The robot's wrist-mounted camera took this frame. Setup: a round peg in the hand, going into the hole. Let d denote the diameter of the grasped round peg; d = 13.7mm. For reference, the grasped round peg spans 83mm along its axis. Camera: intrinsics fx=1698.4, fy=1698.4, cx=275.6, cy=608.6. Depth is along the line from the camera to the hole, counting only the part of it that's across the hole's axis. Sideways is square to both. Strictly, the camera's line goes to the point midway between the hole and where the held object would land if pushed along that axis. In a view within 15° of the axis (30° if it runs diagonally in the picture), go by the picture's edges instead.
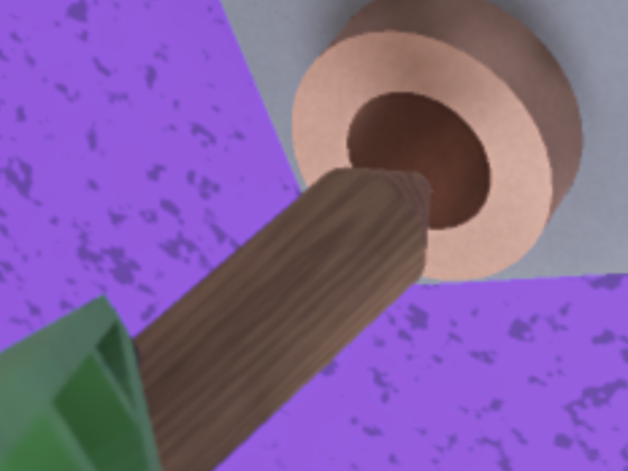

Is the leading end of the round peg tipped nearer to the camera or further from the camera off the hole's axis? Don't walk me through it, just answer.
nearer
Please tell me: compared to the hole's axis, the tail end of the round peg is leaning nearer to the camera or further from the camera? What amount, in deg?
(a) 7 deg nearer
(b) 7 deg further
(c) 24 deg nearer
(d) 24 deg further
b
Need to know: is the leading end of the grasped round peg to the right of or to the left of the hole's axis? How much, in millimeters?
right, 1 mm
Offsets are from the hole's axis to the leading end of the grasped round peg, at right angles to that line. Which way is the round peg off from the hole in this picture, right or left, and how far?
Right, 1 mm
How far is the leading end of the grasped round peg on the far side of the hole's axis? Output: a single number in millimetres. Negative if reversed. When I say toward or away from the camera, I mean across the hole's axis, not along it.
-4
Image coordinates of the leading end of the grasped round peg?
(418, 185)
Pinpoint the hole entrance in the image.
(418, 162)
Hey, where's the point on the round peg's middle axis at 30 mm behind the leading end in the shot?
(226, 357)
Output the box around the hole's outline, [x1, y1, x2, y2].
[346, 91, 491, 229]
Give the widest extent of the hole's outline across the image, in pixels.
159 px
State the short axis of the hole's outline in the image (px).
121 px
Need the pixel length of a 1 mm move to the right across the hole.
9.7
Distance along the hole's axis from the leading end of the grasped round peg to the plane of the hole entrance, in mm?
7 mm
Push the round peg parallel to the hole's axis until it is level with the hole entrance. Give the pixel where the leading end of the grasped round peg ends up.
(448, 144)
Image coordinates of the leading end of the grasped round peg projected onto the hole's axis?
(388, 202)
